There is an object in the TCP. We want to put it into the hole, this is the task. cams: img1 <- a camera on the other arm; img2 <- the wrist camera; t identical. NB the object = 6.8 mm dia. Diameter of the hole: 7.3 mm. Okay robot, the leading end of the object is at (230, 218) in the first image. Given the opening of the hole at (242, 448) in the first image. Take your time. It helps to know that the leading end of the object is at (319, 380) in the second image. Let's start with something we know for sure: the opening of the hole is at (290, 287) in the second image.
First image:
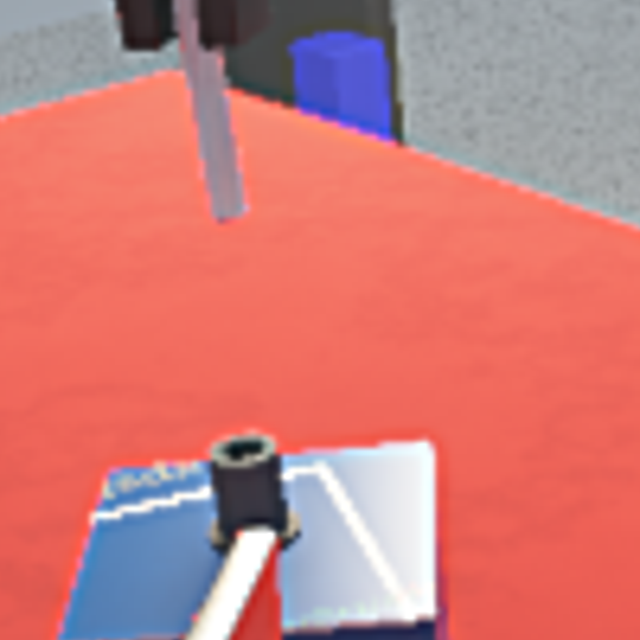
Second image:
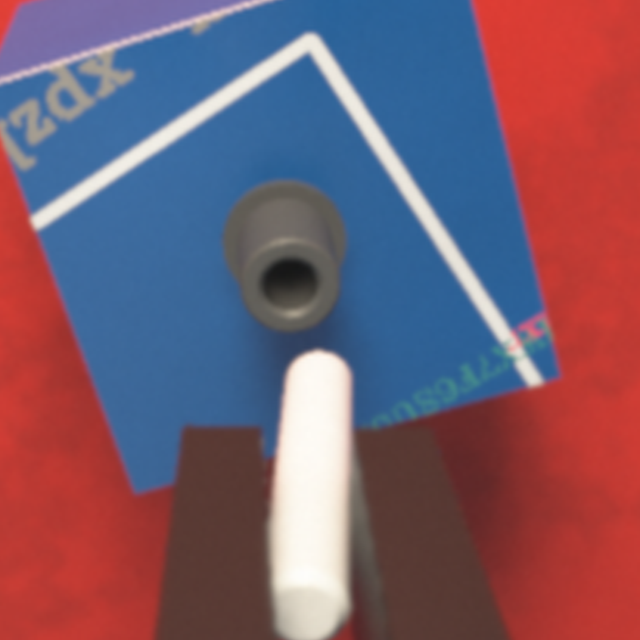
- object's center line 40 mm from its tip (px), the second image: (308, 555)
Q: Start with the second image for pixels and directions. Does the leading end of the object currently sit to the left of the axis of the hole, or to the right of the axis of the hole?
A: right
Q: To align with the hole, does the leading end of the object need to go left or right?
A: left
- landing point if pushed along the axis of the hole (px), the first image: (258, 433)
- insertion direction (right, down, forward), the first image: [0.03, 0.88, 0.48]
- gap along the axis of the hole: 41.4 mm
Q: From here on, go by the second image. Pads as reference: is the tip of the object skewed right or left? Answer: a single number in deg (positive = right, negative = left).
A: 5
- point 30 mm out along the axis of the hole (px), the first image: (220, 293)
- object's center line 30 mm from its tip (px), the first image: (200, 49)
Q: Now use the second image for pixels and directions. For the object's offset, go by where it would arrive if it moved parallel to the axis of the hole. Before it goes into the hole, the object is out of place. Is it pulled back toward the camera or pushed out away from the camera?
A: Pulled back
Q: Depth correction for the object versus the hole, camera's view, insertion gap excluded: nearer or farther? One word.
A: farther
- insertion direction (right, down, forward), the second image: [0.00, -0.43, 0.90]
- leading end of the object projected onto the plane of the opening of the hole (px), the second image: (297, 241)
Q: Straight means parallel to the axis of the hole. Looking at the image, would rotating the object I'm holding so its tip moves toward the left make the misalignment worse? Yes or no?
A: No
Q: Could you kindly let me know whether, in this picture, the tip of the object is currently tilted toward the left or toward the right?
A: The tip is tilted toward the right.
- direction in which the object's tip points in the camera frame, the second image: [0.09, -0.37, 0.93]
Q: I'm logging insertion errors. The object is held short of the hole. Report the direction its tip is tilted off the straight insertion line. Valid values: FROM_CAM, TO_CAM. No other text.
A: FROM_CAM
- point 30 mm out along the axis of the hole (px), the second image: (304, 387)
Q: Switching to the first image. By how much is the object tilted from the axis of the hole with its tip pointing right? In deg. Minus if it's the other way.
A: 3
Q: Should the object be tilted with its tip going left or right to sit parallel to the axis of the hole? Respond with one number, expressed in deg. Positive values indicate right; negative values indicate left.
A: -3
